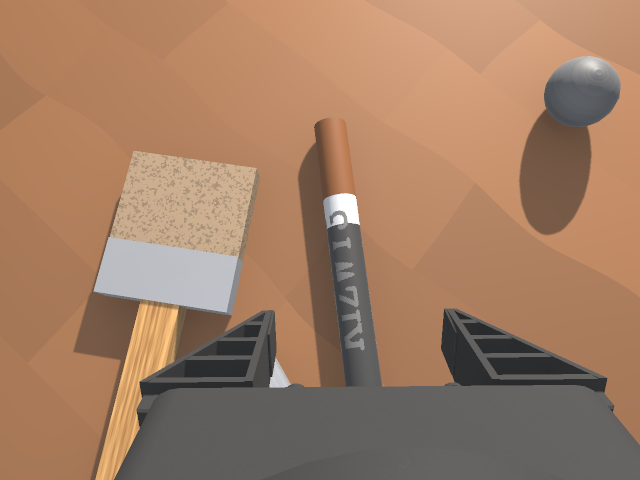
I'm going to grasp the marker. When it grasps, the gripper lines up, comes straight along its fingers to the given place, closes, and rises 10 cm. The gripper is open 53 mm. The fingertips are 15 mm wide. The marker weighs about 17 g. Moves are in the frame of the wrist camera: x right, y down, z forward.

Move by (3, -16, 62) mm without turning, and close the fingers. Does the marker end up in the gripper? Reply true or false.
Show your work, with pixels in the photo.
Open fingertips: (294, 269) and (414, 268)
Their height above the table: 19 mm
Way in: clear.
The fingers overlap it by 1 mm from their tips.
They meet a corner or a slope.
That's too steep for friction to hold.
Answer: false

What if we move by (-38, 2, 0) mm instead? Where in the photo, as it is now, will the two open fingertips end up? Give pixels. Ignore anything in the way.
(156, 336) and (322, 334)

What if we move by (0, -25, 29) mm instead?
(282, 249) and (423, 247)

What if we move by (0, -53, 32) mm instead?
(283, 178) and (421, 176)

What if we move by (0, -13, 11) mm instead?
(278, 288) and (434, 286)

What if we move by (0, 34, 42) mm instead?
(285, 396) and (416, 395)

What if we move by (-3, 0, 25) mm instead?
(273, 318) and (417, 316)

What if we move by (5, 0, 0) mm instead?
(290, 330) and (456, 328)
